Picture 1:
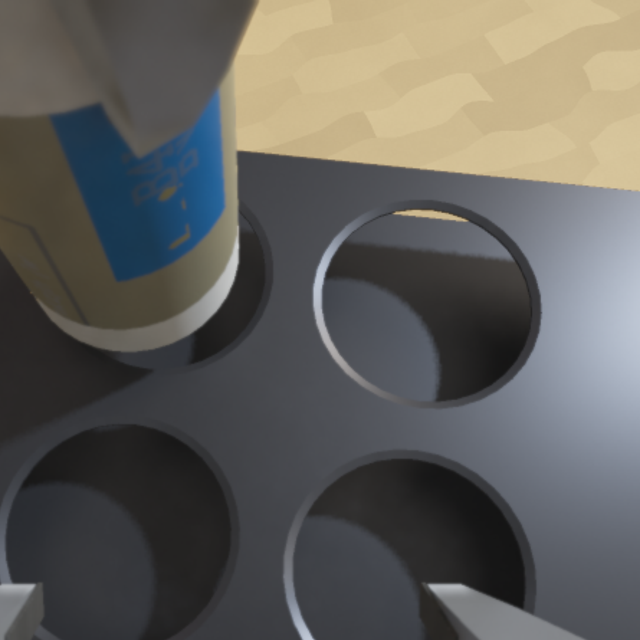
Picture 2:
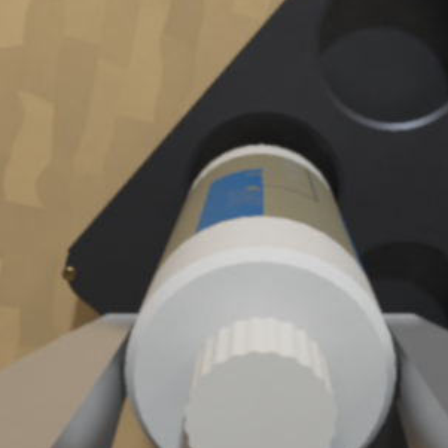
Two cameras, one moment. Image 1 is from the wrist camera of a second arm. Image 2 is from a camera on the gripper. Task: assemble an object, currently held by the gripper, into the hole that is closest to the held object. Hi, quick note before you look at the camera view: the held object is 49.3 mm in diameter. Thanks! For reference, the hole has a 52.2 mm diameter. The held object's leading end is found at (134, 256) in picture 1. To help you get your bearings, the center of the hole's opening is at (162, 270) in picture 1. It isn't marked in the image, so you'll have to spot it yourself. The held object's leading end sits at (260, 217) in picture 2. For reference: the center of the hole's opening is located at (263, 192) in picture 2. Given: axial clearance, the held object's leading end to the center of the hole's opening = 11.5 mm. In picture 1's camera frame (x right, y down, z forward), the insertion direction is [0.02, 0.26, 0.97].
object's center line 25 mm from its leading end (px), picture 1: (115, 197)
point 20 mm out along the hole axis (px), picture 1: (152, 229)
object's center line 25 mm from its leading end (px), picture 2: (260, 242)
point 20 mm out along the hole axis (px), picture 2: (264, 208)
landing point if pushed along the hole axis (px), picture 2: (260, 208)
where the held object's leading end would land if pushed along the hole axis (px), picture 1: (141, 278)

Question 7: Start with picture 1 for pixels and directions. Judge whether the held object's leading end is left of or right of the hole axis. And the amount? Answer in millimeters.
5.7 mm left

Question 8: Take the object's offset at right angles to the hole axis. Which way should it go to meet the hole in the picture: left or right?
Right

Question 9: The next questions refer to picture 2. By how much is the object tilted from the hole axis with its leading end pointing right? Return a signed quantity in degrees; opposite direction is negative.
0
